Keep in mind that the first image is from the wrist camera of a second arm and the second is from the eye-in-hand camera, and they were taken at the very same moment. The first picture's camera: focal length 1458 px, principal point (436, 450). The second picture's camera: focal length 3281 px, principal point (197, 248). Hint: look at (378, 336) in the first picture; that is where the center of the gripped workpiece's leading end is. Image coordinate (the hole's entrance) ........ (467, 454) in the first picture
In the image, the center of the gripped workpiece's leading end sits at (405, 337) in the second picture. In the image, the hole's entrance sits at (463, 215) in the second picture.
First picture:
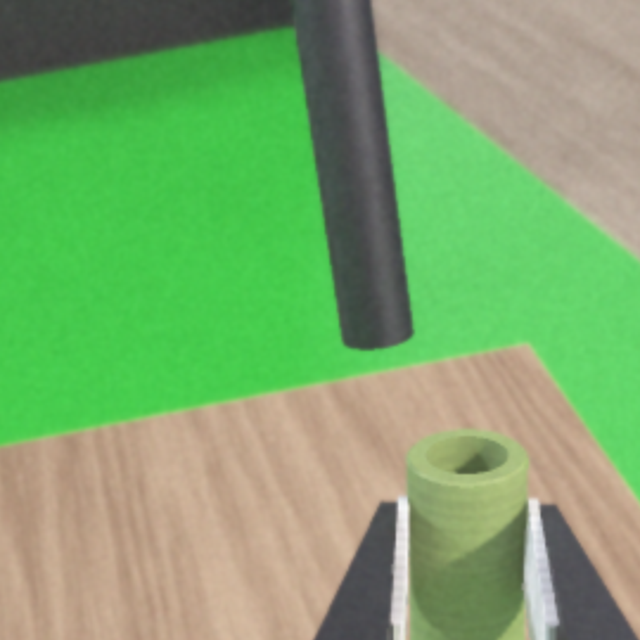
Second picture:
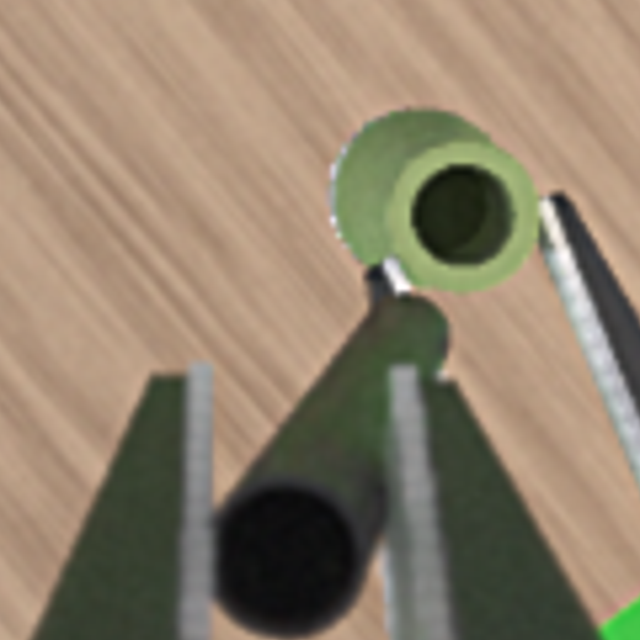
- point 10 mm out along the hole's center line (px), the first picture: (466, 380)
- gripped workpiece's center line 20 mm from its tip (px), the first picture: (353, 162)
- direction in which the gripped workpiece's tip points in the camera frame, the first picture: [0.11, 0.90, 0.42]
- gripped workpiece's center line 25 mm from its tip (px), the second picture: (392, 360)
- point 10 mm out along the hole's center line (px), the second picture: (472, 219)
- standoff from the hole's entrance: 18.7 mm
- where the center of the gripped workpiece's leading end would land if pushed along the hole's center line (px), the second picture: (392, 322)
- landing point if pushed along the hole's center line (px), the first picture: (382, 482)
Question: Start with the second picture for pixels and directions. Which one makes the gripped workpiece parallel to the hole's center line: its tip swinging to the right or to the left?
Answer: left
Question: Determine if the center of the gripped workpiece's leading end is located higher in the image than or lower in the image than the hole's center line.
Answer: lower
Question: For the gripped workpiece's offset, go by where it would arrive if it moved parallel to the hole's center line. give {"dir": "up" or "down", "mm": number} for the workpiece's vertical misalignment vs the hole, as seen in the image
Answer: {"dir": "down", "mm": 10.4}
